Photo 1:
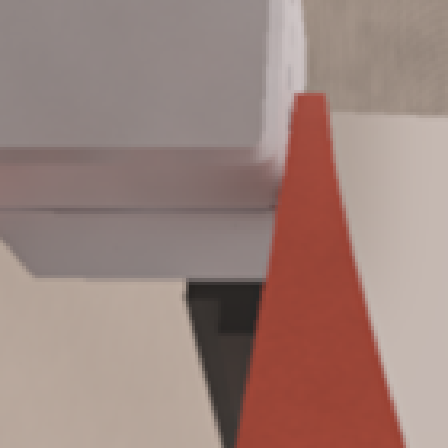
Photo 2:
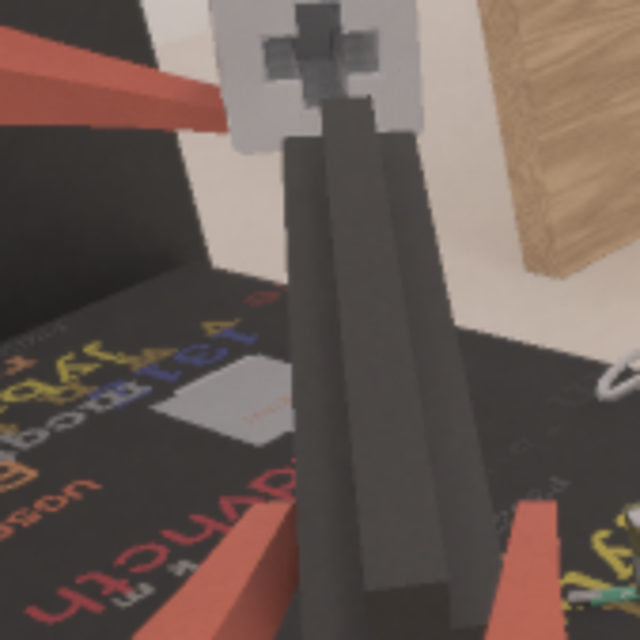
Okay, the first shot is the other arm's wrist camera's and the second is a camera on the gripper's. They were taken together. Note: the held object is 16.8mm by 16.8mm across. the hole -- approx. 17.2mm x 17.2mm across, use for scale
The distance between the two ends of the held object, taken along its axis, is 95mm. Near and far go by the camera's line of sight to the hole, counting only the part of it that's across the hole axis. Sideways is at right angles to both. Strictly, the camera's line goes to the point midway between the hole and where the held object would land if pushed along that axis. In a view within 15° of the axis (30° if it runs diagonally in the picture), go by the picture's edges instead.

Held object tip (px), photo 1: x=243, y=278
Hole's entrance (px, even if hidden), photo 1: x=171, y=148
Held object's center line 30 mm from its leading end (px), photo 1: x=252, y=341
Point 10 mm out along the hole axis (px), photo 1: x=182, y=178
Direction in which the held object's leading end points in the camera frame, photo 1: [0.04, -0.55, -0.83]
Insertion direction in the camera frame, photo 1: [0.01, -0.48, -0.88]
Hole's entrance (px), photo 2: x=322, y=57
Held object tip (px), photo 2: x=350, y=156
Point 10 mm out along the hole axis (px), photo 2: x=330, y=80
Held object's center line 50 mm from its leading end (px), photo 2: x=376, y=365
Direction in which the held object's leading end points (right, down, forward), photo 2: [-0.25, -0.54, 0.81]
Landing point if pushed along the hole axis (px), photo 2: x=307, y=32
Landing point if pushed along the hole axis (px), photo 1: x=206, y=164
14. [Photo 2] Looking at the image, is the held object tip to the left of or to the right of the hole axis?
Left
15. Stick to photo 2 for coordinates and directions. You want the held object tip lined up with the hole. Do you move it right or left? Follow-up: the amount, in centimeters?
Right, 0.1 cm
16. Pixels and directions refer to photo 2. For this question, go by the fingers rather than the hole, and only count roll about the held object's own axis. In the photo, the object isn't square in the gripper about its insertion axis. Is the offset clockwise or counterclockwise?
Clockwise
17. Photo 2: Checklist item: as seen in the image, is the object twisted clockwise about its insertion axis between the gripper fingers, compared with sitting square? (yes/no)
Yes
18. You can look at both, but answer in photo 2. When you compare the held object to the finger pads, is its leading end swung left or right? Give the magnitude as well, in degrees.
Left, 13°
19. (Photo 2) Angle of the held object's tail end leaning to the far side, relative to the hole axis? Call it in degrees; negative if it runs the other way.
1
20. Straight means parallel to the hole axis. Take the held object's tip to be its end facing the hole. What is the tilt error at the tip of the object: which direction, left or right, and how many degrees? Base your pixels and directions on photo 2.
Right, 5°
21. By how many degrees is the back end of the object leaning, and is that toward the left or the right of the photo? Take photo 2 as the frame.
5°, toward the left.
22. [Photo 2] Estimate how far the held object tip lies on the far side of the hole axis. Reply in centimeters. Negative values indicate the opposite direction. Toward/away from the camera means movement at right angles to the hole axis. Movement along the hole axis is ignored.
-0.5
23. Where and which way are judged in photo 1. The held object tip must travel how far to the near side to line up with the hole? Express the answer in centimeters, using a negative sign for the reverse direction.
-0.3
